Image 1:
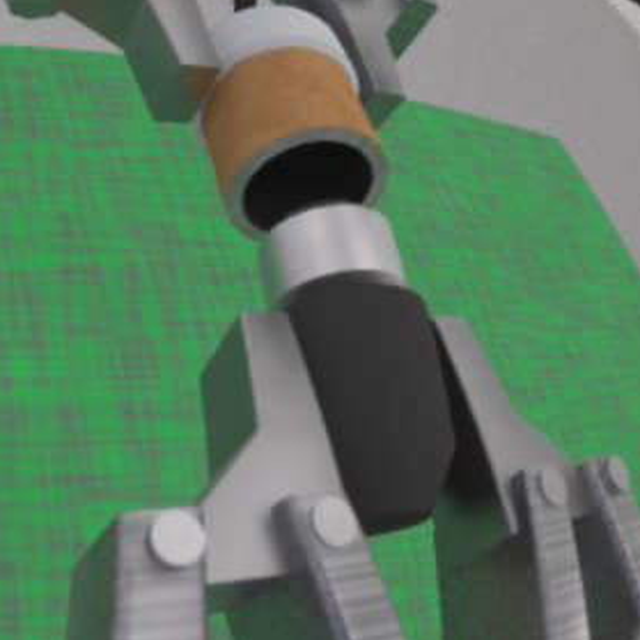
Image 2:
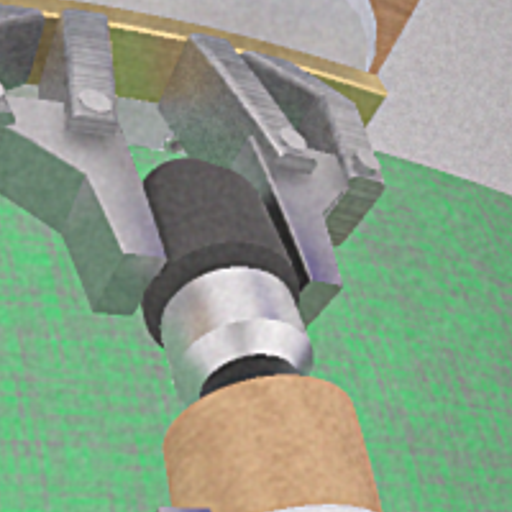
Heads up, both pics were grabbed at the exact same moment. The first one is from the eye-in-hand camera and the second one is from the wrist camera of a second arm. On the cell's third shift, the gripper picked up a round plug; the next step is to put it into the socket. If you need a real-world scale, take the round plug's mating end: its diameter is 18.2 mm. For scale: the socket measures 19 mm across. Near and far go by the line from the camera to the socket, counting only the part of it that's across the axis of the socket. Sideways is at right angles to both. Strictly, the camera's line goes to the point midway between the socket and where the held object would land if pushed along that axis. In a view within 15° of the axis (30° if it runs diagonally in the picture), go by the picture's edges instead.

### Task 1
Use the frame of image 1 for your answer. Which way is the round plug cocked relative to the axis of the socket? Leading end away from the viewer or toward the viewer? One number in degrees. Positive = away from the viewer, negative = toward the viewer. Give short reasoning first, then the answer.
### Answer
If it were straight, the round plug would be seen about 56° from end-on
It's seen about 58° from end-on
Its back end leans 58 - 56 = 2° away from the viewer, so its leading end points toward the viewer
So: -2
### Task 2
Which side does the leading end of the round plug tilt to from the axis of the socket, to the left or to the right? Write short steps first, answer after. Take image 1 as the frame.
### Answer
Leading end at (320, 229)
30 mm back along its center line: (363, 461)
If it were straight, that would be at (381, 454)
The difference has a component of 18.9 px to the left
At about 8.71 px/mm, that's 18.9 / 8.71 = 2.2 mm
Its back end leans asin(2.2 / 30) = 4° that way, so its leading end points to the right
So: right
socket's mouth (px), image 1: (308, 191)
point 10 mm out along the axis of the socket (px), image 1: (329, 252)
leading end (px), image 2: (249, 389)
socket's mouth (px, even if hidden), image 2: (260, 435)
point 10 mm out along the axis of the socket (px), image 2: (242, 364)
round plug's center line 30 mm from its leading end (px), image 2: (194, 226)
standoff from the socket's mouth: 6.4 mm
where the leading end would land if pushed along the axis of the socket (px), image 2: (261, 436)
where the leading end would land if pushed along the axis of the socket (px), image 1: (307, 191)
